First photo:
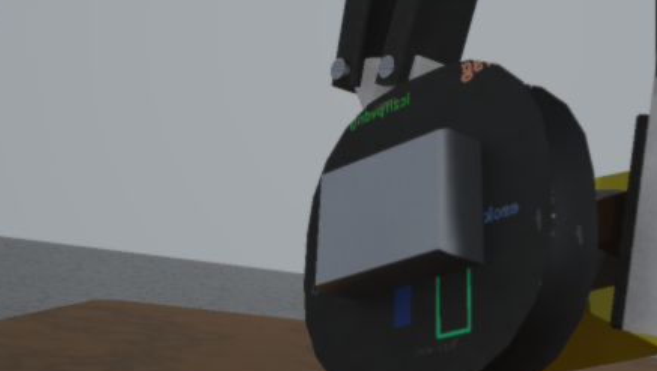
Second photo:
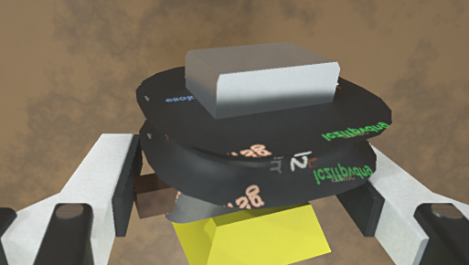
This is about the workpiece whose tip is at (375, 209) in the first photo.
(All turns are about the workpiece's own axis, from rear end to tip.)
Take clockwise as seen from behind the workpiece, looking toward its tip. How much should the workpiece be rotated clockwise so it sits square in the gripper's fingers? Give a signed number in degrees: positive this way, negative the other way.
-18.2
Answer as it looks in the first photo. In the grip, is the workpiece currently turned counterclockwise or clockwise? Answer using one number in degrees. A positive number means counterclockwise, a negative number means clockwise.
18.2
